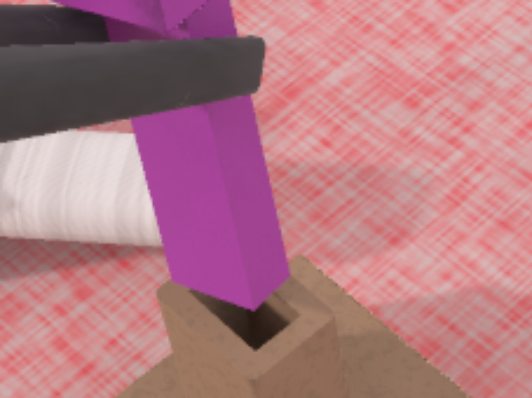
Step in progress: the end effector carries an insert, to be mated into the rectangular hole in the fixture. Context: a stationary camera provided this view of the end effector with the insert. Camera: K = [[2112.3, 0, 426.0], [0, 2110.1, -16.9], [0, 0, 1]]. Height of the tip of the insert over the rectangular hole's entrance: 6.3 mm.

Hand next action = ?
Tilt the insert's top 15° toward the viewer, pivoting on its tip. Twist it 14° clockwise, as seen from its top. Move the insert 1.1 mm to the right and 0.6 mm away from the viewer. Then slide it straight in.

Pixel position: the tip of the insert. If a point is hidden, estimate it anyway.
(232, 282)

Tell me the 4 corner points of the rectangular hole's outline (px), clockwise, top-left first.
(188, 291), (233, 256), (301, 315), (255, 351)

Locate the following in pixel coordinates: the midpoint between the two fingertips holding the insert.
(208, 49)

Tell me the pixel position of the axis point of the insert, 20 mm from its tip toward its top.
(206, 175)

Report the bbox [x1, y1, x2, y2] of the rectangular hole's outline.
[188, 256, 301, 351]

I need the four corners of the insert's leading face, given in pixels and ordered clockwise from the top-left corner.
(181, 284), (210, 256), (283, 281), (254, 310)

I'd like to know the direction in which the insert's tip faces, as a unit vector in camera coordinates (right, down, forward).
[0.14, 0.85, 0.51]

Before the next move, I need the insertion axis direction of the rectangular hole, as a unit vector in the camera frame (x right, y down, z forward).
[0.08, 0.70, 0.71]

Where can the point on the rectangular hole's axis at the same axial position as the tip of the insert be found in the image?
(238, 278)

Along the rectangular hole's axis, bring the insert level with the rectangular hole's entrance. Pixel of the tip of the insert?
(238, 307)

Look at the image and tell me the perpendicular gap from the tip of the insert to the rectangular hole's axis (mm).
1.2
